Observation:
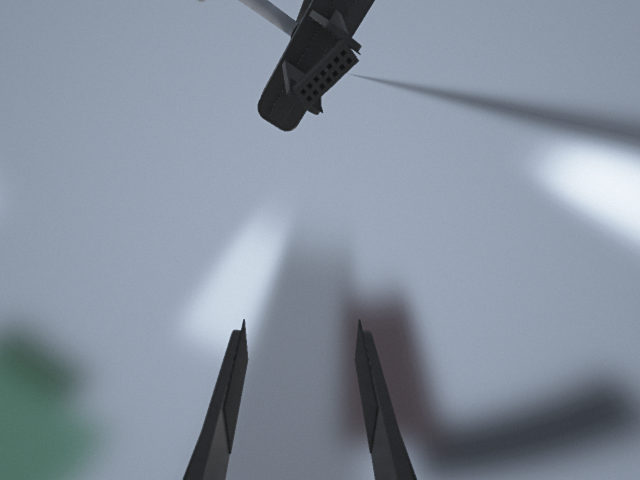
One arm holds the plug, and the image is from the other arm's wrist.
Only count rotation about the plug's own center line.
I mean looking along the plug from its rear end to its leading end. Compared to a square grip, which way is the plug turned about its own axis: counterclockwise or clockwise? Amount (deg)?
counterclockwise, 15°

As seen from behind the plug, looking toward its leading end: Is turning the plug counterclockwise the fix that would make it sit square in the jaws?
no
